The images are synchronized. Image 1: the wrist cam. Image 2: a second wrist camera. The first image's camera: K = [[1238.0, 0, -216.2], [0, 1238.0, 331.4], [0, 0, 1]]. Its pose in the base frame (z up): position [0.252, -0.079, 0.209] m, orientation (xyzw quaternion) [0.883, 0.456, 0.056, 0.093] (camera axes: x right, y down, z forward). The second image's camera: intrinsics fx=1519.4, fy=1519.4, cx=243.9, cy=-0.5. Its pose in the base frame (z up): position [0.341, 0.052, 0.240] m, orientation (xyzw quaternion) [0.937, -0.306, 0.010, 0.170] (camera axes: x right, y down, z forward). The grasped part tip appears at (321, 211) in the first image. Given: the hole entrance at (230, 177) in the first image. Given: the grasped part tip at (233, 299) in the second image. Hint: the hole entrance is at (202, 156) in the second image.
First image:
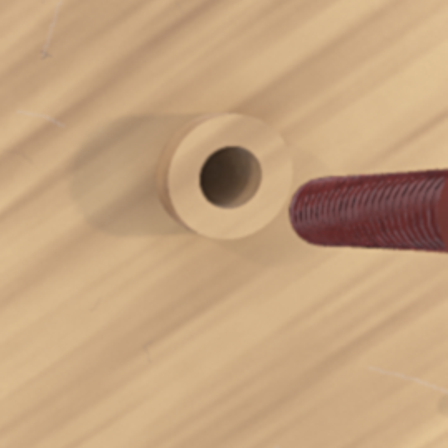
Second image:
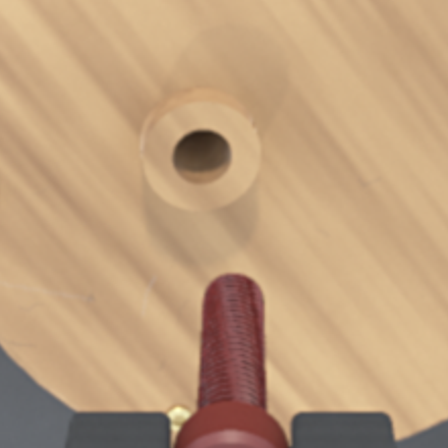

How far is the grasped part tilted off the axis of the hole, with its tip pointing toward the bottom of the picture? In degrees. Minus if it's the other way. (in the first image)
7.2
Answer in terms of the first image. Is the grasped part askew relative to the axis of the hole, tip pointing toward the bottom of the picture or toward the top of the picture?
Down
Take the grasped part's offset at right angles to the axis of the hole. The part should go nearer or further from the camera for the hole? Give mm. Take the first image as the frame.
Further, 3 mm.
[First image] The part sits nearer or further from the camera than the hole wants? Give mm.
Nearer, 3 mm.
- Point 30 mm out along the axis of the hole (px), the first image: (322, 201)
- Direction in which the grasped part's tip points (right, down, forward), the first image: [-0.04, -0.09, 0.99]
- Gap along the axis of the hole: 37 mm
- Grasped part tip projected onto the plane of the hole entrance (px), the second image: (204, 176)
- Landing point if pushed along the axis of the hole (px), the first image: (207, 180)
